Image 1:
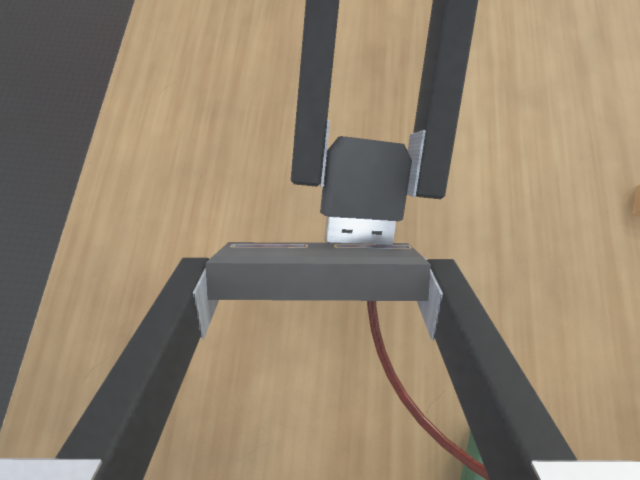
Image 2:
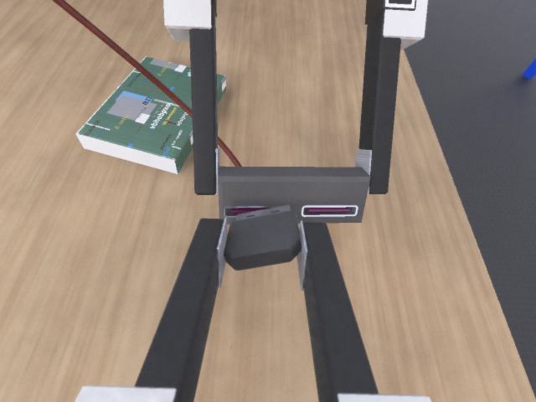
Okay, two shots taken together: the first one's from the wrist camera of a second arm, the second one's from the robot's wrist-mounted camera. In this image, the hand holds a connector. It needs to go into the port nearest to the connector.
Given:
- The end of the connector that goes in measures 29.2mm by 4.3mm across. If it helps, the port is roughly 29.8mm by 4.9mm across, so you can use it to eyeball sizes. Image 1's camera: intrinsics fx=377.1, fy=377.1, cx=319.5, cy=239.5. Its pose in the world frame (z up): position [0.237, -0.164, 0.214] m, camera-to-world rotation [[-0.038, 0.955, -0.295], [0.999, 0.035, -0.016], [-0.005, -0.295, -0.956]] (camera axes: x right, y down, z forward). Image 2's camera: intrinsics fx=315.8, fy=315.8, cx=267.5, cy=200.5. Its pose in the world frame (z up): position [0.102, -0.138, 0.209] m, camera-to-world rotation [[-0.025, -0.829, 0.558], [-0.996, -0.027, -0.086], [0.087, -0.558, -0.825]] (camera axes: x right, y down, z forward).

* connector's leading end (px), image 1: (358, 242)
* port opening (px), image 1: (372, 246)
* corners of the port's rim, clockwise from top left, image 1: (336, 245), (407, 245), (410, 248), (336, 247)
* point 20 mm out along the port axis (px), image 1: (374, 198)
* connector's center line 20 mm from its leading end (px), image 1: (364, 194)
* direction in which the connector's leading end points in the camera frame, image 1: [-0.10, 0.97, 0.20]
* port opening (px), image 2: (253, 211)
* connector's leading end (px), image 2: (263, 212)
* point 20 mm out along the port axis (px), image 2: (254, 231)
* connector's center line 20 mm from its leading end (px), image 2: (263, 232)
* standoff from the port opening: 1.5 mm
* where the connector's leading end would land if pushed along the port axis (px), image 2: (263, 211)
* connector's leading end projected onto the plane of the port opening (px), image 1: (358, 246)

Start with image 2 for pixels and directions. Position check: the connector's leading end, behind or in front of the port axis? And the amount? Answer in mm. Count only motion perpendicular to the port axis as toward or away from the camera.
0.6 mm behind

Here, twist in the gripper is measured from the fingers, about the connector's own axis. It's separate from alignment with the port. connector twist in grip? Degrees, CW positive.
-14°

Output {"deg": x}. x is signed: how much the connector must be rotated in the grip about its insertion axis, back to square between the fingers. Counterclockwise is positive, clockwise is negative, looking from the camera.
{"deg": -14}

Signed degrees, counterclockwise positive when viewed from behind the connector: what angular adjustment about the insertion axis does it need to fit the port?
-14

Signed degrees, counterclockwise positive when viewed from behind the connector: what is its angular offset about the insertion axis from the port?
+14

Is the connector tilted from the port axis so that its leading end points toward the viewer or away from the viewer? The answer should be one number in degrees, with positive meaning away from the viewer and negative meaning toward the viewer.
+1

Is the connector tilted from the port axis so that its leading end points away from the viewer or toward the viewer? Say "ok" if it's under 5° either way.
ok
